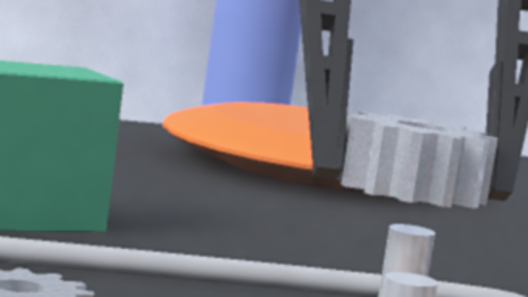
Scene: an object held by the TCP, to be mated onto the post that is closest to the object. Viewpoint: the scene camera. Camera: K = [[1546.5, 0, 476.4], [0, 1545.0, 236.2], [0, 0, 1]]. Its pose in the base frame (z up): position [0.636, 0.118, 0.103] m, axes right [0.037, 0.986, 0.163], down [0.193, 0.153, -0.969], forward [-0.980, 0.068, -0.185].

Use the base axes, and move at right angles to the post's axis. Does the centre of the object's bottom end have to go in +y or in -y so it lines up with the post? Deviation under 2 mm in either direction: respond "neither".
neither
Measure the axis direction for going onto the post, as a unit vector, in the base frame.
[0.00, 0.00, -1.00]
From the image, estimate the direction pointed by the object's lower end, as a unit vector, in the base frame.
[0.03, -0.01, -1.00]
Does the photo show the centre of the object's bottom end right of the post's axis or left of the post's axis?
left
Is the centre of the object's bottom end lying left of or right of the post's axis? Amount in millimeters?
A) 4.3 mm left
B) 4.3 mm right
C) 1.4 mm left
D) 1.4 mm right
C
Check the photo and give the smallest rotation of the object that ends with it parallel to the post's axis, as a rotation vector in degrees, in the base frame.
[0, 2, 0]
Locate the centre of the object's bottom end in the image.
(411, 191)
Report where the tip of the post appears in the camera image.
(412, 229)
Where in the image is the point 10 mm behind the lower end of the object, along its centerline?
(419, 144)
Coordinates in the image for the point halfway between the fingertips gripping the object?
(413, 184)
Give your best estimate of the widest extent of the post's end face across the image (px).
46 px
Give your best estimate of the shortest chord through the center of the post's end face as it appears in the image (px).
9 px
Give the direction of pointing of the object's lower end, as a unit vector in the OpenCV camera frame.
[-0.17, 0.97, 0.16]
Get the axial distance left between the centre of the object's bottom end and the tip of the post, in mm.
8.6 mm
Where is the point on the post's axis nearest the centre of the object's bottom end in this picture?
(418, 190)
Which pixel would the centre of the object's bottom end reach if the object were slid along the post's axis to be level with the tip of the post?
(405, 231)
